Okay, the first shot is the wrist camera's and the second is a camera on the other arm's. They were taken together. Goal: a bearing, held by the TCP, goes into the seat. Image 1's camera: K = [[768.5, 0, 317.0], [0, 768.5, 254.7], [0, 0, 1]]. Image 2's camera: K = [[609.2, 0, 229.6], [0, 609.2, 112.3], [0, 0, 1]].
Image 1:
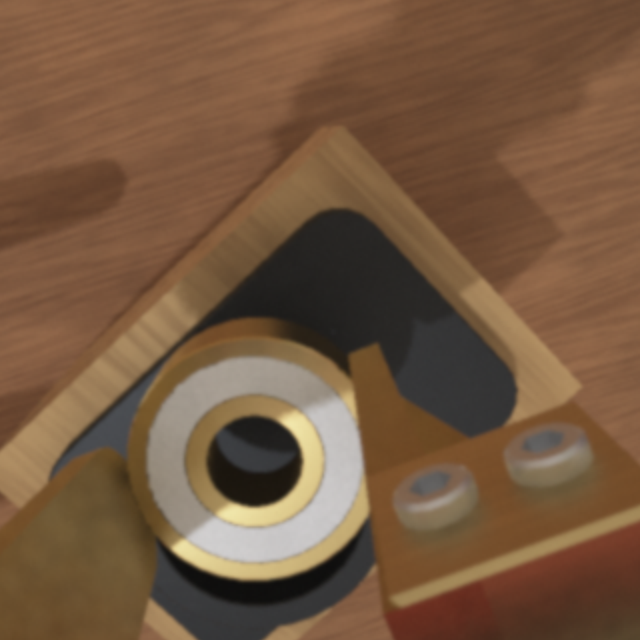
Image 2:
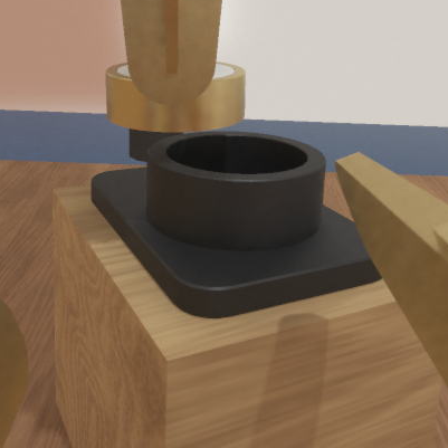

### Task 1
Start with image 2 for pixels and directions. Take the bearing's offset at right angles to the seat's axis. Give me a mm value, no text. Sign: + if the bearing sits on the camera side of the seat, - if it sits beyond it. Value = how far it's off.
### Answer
-6.5

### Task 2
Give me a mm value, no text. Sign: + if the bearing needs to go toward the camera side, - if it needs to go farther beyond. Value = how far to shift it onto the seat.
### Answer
6.5

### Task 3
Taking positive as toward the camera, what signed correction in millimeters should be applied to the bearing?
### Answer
+6.5 mm

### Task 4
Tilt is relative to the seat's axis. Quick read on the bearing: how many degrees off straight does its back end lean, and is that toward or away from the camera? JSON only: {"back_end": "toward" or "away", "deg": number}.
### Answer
{"back_end": "toward", "deg": 1.5}

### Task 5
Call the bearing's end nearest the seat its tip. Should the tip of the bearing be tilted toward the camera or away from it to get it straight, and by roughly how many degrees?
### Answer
Toward the camera, 1.5°

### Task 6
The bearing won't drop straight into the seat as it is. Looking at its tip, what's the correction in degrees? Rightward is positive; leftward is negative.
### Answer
-1.5°

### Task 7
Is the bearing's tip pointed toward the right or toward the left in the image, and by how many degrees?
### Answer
Toward the right, 1.5°

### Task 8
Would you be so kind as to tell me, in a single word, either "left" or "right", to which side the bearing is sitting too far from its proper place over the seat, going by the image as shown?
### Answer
left

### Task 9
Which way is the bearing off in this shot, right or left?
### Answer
It's off to the left.

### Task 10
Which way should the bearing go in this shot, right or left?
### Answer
It should go right.
